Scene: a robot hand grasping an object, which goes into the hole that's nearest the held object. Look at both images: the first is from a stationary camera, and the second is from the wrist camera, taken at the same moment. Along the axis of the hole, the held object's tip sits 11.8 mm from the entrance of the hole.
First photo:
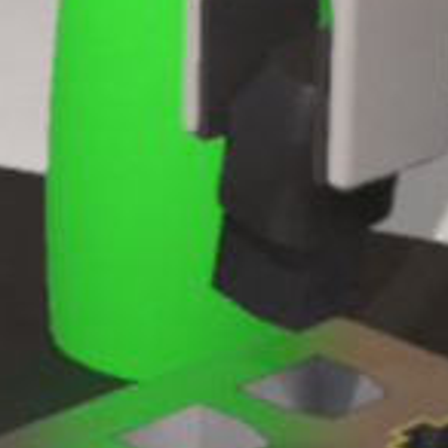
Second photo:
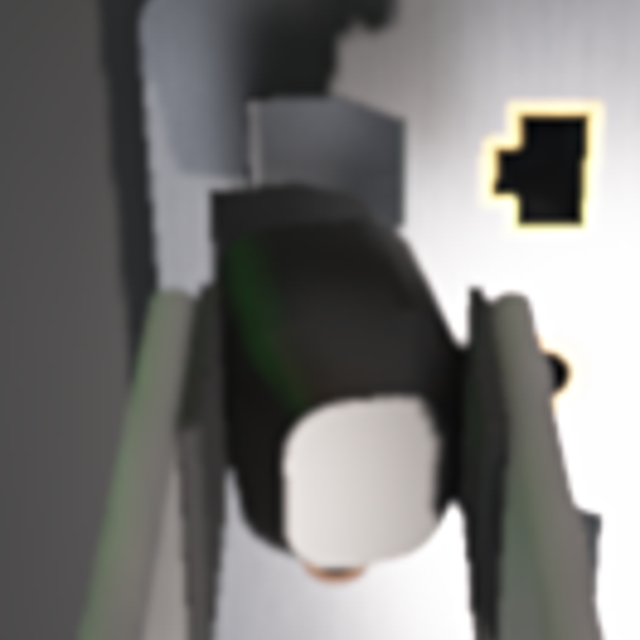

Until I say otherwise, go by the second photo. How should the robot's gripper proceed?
Tilt the object's tail end 12 degrees to the left, pivoting on its leading end. Move the object 3 mm to the right and 3 mm nearer to the camera. Then push it straight in.
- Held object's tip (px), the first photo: (287, 297)
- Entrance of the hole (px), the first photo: (318, 388)
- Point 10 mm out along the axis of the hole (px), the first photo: (321, 314)
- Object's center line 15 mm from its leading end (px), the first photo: (305, 194)
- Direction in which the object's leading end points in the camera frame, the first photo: [-0.12, 0.92, 0.38]
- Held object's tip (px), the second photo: (286, 255)
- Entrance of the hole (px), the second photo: (327, 175)
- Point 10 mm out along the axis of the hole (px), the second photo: (326, 221)
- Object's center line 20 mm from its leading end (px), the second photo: (330, 378)
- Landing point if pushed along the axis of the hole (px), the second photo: (290, 200)
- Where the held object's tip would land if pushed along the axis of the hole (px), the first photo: (285, 385)
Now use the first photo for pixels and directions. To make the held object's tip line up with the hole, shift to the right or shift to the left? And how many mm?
4 mm right
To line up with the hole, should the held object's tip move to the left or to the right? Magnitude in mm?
4 mm right
